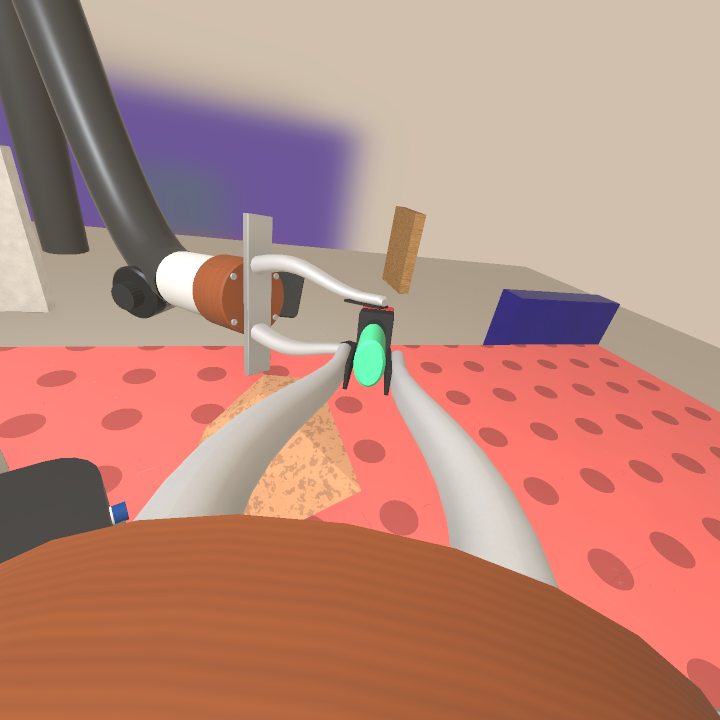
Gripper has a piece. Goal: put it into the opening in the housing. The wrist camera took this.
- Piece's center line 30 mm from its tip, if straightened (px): x=367, y=362

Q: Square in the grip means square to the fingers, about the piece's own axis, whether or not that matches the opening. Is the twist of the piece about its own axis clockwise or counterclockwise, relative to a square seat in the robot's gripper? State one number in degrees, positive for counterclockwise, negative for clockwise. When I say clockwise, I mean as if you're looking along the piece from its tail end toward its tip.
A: 2
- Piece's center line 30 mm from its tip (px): x=369, y=363

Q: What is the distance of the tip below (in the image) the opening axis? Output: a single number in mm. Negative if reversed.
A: -3

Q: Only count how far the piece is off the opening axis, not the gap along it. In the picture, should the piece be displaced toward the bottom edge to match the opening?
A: Yes
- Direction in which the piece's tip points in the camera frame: [0.07, -0.31, 0.95]
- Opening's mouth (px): x=374, y=336
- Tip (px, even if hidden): x=372, y=343
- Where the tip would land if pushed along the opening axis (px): x=374, y=332

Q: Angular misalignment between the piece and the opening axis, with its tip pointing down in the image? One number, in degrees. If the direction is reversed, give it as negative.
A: -1
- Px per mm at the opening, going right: 1.8

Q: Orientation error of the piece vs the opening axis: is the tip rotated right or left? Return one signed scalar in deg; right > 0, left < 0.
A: -1

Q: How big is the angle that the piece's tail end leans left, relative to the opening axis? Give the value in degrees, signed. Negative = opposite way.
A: -1

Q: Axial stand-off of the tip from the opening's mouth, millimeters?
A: Can't tell exactly from nearly end-on: probably 21 to 41 mm. A side view would settle it.
